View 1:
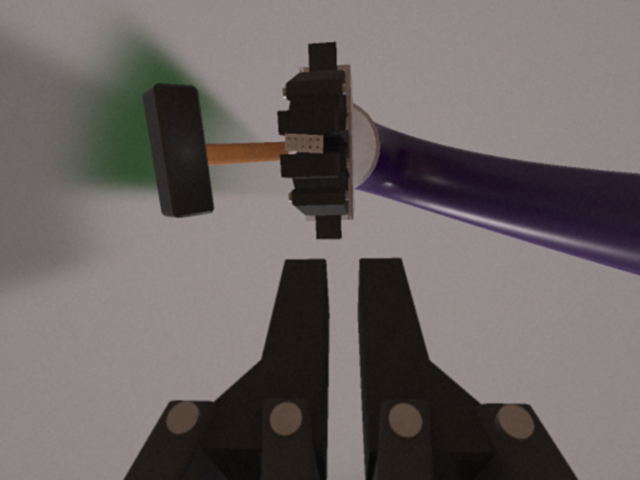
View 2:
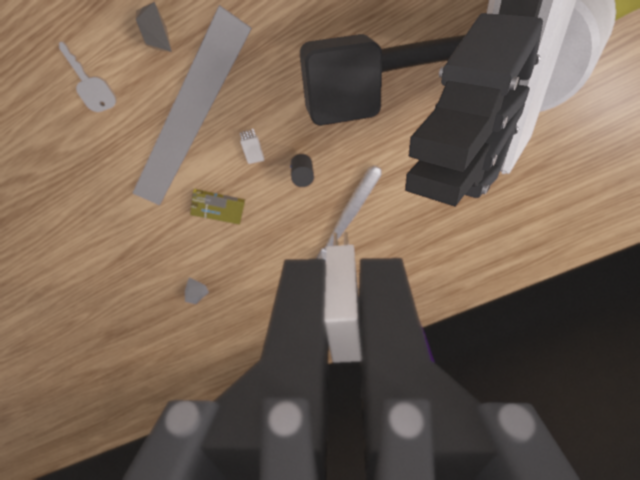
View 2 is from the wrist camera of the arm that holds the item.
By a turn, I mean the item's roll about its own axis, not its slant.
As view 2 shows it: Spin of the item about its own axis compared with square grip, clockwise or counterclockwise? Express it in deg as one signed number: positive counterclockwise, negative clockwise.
5
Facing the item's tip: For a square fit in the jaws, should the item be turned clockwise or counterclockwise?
counterclockwise
